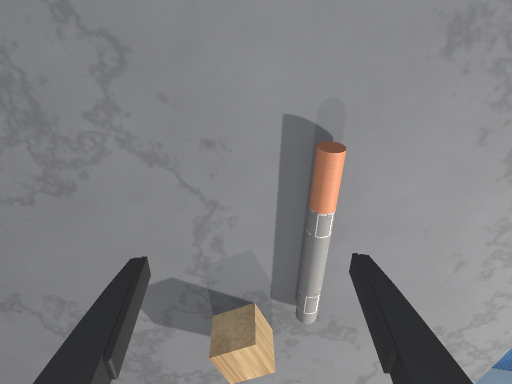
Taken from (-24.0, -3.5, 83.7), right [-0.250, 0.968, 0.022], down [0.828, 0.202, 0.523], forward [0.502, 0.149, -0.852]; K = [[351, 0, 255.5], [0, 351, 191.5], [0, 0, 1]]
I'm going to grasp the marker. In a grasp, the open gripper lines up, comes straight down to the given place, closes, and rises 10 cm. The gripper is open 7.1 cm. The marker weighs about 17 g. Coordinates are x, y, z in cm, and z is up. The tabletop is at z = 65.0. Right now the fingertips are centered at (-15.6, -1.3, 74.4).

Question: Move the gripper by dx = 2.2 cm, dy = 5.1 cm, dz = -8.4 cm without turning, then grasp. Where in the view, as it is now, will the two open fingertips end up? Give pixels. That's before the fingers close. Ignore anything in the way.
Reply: (264, 208) and (380, 207)

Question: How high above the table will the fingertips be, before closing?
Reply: 1.0 cm

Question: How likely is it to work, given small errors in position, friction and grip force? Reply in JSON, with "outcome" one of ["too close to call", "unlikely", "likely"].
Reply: {"outcome": "too close to call"}

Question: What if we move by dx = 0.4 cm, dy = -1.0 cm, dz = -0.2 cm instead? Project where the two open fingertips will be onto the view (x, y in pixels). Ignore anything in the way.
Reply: (122, 264) and (319, 261)

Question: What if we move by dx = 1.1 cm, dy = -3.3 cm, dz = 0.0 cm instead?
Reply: (50, 270) and (251, 267)

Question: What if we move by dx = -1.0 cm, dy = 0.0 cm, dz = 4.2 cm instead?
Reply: (111, 359) and (411, 353)

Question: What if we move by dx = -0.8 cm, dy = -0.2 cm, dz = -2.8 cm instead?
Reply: (162, 200) and (336, 198)

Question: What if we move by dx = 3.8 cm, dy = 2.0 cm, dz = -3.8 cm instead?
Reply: (199, 274) and (339, 272)

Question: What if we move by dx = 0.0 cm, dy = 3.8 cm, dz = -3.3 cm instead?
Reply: (252, 228) and (409, 226)

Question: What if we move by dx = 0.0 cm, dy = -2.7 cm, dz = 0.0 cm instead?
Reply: (68, 251) and (277, 248)
